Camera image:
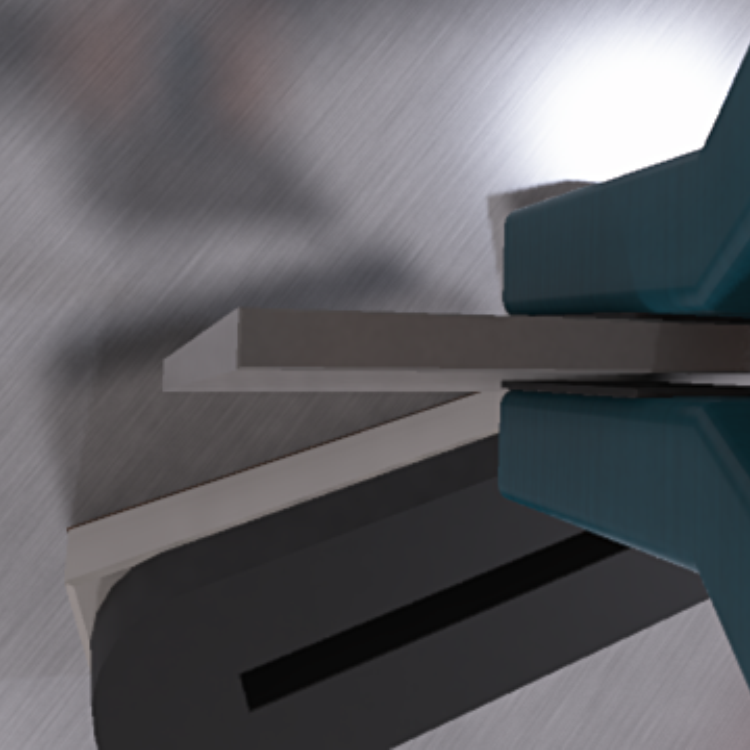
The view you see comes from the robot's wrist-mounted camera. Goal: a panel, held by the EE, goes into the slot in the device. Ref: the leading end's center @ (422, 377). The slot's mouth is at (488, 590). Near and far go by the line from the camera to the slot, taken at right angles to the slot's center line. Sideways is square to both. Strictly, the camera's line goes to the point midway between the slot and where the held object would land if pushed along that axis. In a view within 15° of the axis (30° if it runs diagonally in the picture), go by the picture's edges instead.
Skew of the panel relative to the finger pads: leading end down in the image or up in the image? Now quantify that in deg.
down, 3°
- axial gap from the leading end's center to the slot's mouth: 0.4 mm
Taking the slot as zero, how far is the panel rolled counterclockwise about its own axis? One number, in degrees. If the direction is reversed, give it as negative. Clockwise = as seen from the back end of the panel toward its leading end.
-18
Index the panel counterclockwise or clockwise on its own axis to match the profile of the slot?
counterclockwise
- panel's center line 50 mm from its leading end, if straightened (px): (584, 391)
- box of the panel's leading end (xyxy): [162, 359, 637, 391]
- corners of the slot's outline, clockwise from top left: (239, 674), (684, 490), (692, 520), (250, 711)
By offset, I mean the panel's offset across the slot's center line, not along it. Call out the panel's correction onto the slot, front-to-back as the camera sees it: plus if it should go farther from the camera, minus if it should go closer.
+19.2 mm
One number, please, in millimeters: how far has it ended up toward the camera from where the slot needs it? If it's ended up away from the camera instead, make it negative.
+19.2 mm
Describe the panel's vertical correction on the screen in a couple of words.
Move it down
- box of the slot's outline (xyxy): [239, 490, 692, 711]
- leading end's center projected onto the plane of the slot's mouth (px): (421, 376)
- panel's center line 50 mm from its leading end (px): (581, 360)
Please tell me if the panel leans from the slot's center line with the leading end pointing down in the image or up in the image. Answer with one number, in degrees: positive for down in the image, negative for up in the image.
3
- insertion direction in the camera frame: [-0.43, 0.08, 0.90]
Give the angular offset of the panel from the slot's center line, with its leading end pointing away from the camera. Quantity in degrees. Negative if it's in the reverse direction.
1
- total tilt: 3°
